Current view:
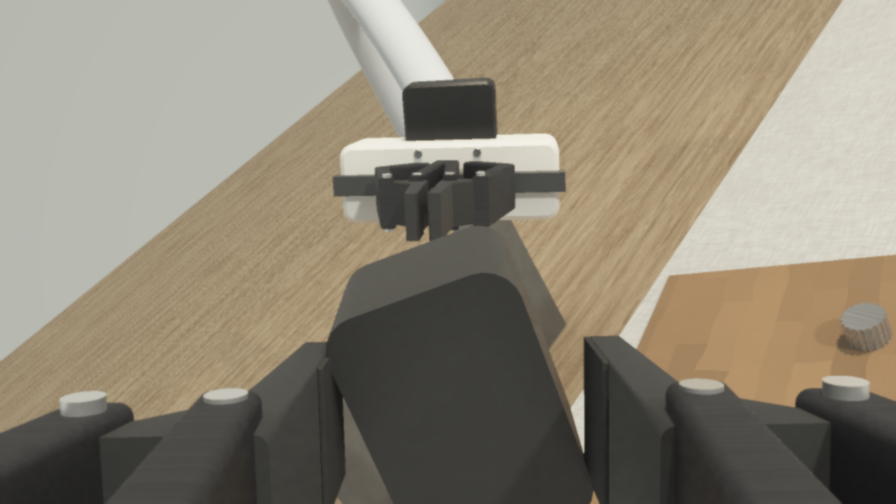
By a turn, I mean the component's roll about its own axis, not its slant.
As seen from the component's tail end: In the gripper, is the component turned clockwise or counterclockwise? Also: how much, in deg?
counterclockwise, 20 deg
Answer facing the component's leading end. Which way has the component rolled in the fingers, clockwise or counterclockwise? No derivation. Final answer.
clockwise
